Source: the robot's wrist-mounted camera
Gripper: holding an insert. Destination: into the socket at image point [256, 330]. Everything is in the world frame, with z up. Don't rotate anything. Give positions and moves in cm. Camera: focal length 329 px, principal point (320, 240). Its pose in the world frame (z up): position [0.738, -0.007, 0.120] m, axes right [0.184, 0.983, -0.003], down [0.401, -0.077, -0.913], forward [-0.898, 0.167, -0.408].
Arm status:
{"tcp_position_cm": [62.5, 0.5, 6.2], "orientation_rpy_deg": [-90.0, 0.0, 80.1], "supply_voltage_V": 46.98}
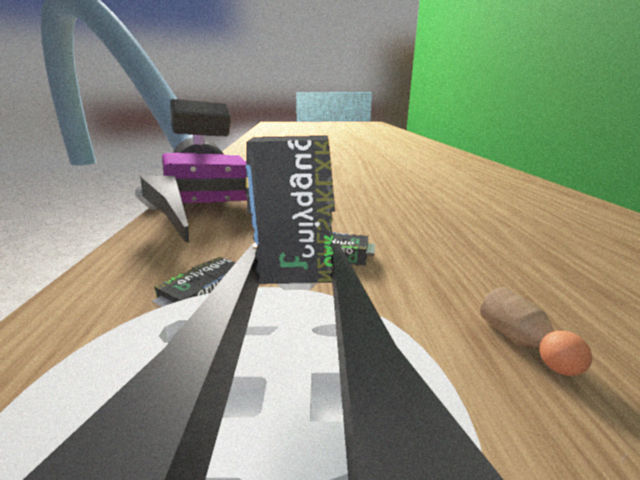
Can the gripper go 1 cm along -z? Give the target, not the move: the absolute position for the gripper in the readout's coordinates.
[62.5, 0.5, 5.2]
